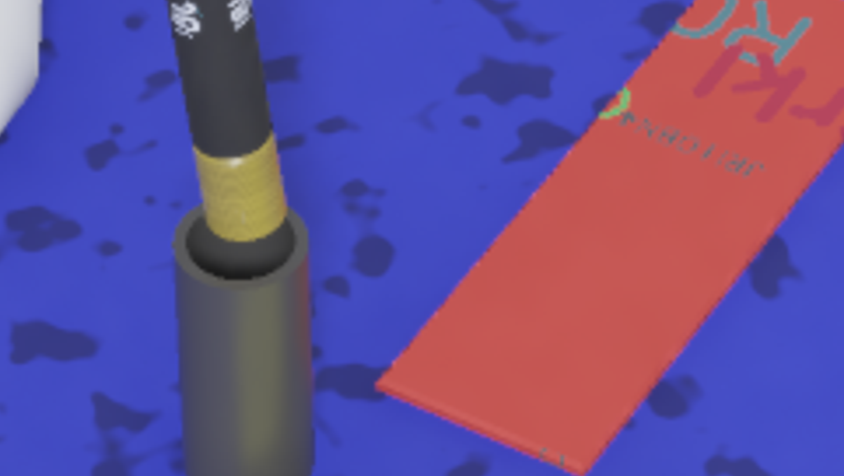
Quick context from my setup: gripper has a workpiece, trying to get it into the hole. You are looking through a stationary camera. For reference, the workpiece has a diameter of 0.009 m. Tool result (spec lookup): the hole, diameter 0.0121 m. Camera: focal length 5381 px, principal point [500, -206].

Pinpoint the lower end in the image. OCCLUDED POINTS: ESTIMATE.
[247, 218]

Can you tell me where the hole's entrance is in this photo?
[240, 241]

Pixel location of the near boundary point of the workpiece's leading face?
[248, 240]

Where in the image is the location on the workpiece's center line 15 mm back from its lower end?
[229, 119]

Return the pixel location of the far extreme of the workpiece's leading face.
[246, 196]

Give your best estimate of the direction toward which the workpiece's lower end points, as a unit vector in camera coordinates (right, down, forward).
[0.10, 0.76, 0.64]

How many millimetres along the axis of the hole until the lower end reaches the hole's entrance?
2 mm

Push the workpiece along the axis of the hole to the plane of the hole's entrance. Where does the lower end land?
[247, 230]

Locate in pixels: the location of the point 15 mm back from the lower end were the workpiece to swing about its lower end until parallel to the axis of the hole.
[243, 118]

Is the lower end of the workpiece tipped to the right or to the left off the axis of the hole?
Right

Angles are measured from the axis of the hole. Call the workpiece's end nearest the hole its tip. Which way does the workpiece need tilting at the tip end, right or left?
Left

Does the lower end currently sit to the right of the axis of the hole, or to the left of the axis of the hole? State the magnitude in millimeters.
1 mm right

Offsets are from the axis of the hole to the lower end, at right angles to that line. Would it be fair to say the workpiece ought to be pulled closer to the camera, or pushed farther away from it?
pulled

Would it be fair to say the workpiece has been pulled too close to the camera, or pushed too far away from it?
pushed

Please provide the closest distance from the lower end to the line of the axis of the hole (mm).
2
